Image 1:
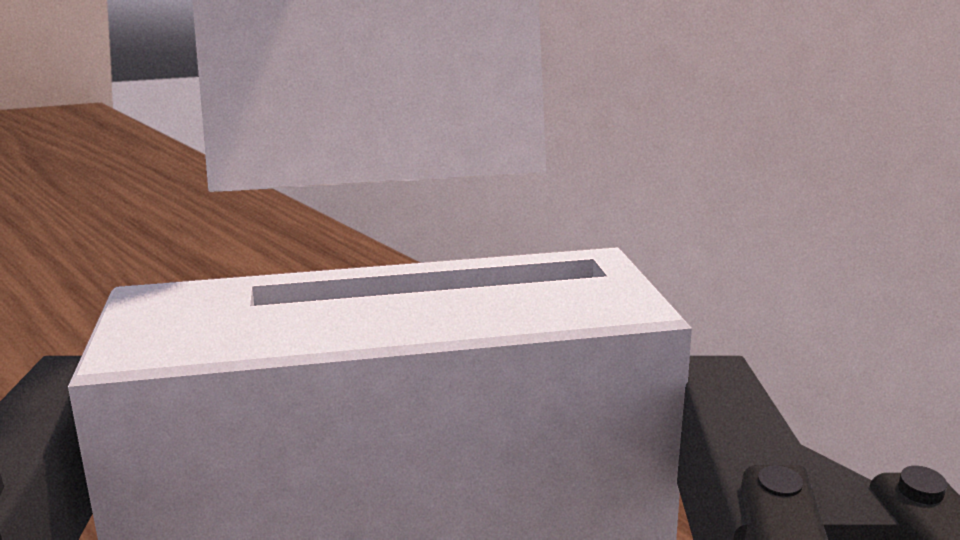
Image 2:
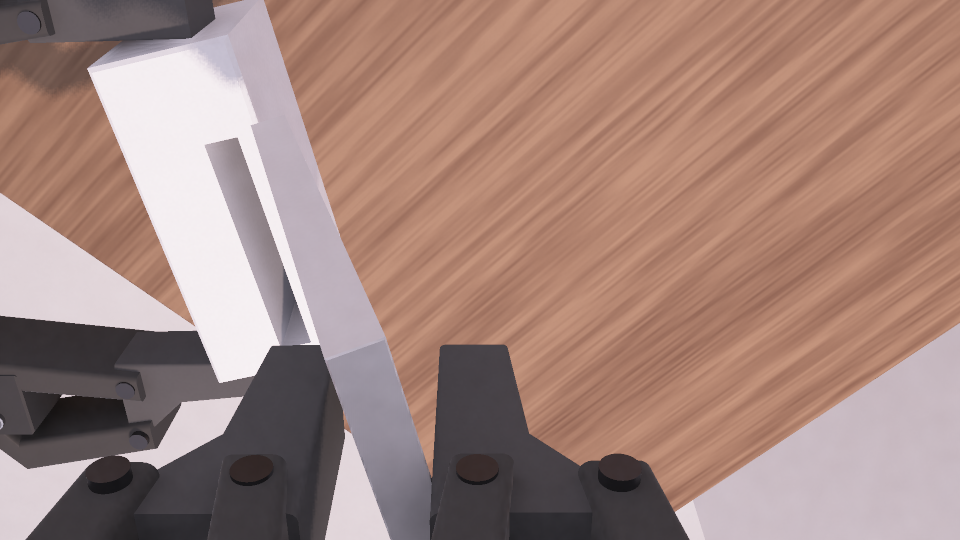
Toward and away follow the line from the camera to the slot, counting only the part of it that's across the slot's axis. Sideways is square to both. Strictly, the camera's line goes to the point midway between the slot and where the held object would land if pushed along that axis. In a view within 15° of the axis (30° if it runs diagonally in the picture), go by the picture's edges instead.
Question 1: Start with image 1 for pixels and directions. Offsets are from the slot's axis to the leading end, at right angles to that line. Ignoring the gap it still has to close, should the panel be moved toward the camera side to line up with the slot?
Yes
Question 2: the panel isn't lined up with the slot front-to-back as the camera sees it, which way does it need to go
forward, toward the camera
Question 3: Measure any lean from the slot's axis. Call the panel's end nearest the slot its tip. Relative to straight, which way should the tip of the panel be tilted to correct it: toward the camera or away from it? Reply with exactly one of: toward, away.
away
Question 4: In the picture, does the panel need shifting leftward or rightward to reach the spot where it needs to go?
It needs shifting rightward.
